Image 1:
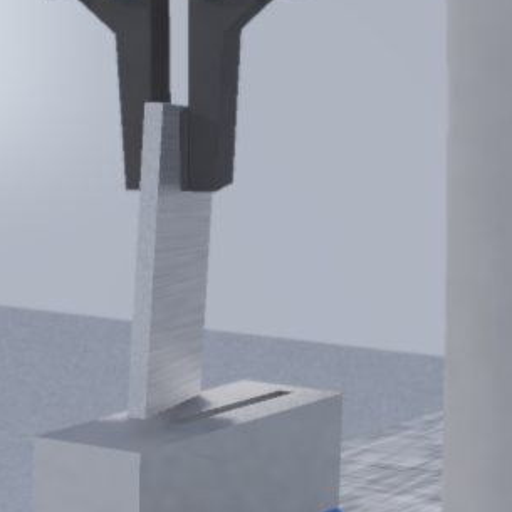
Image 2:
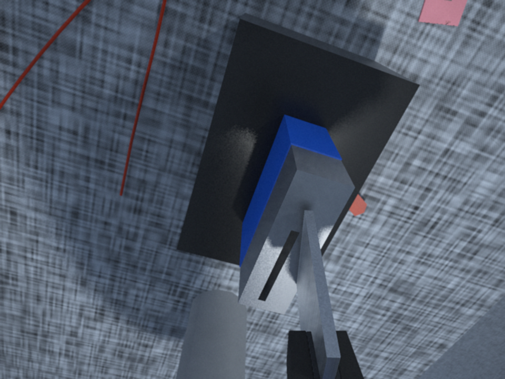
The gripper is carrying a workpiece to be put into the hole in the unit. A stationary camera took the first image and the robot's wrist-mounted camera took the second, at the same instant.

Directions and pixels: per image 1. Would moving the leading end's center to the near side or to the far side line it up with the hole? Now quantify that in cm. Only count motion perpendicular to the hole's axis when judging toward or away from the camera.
far side, 1.02 cm
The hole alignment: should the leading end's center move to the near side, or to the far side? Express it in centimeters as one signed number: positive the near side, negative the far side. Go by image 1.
-1.02
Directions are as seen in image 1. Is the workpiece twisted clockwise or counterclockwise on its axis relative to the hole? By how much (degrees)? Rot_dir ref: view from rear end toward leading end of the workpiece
counterclockwise, 18°
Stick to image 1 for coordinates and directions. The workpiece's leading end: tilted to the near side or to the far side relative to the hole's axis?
near side
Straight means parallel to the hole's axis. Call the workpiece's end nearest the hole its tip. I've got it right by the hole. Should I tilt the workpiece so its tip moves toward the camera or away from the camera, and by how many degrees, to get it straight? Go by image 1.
Tip away from the camera, 3°
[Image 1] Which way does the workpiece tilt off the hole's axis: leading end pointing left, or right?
left
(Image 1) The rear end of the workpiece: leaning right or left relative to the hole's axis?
right
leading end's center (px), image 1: (165, 405)
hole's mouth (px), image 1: (232, 406)
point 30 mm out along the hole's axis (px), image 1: (236, 279)
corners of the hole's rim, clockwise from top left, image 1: (165, 422), (279, 390), (294, 392), (182, 424)
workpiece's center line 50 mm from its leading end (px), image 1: (178, 186)
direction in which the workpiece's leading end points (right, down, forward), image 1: [-0.05, 0.99, 0.13]
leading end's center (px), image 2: (304, 250)
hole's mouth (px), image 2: (277, 268)
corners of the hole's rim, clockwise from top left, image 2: (291, 230), (299, 232), (265, 301), (257, 299)
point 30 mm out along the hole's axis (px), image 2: (280, 316)
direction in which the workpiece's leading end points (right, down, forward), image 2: [0.04, -0.55, 0.83]
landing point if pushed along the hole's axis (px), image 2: (303, 248)
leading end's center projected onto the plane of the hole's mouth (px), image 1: (165, 413)
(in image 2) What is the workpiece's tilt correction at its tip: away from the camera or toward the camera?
The tip needs 3° away from the camera.
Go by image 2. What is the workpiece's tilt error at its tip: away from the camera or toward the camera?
The tip is off by 3° toward the camera.
